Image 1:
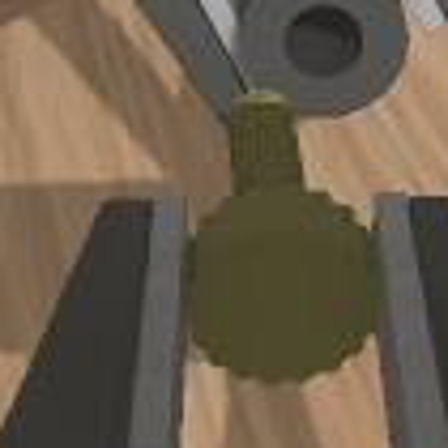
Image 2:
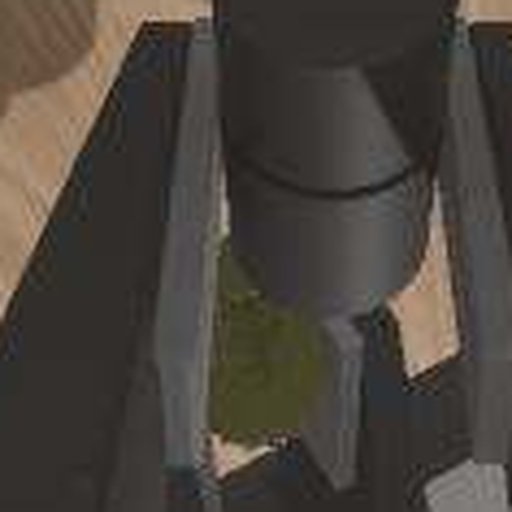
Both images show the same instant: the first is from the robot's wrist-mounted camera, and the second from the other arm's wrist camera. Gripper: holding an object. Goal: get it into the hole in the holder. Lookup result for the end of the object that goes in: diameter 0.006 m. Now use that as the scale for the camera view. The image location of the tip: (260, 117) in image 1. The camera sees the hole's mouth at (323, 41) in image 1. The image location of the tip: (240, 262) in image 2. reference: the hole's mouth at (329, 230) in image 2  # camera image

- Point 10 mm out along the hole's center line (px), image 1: (329, 90)
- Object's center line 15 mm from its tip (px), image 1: (272, 216)
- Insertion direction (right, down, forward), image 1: [-0.01, -0.50, 0.87]
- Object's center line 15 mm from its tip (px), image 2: (248, 334)
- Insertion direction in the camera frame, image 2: [0.02, -0.67, -0.75]
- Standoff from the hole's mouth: 6 mm
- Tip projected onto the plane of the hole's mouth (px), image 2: (236, 220)
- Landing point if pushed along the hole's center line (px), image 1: (260, 85)
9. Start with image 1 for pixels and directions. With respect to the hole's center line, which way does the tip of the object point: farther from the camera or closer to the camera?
Closer
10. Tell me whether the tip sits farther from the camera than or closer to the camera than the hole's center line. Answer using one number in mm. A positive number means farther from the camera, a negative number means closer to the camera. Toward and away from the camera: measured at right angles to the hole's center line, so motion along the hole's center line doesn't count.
4
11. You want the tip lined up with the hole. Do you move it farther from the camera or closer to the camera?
Closer
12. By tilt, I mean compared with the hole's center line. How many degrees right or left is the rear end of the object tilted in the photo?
2.9° right.
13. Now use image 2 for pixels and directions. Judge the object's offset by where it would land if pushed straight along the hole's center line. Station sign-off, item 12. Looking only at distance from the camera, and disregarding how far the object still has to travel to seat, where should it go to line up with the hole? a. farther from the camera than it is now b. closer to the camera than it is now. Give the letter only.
b
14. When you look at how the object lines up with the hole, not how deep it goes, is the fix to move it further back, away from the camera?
No
